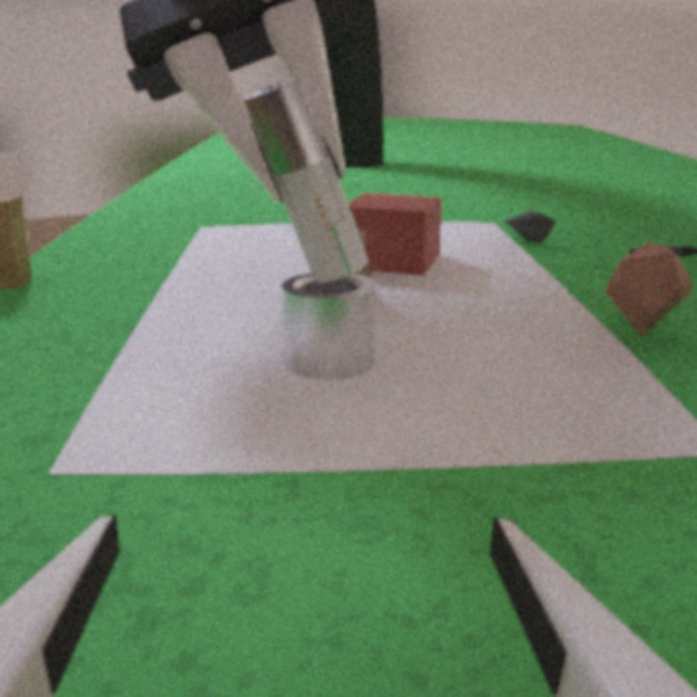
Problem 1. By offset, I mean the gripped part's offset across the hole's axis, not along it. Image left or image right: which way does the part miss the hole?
Image right
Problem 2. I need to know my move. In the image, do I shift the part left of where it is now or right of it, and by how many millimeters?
Left of it, 4.5 mm
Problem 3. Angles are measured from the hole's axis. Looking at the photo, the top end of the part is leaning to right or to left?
left
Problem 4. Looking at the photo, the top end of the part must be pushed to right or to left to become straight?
right
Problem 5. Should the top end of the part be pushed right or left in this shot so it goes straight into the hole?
Right.
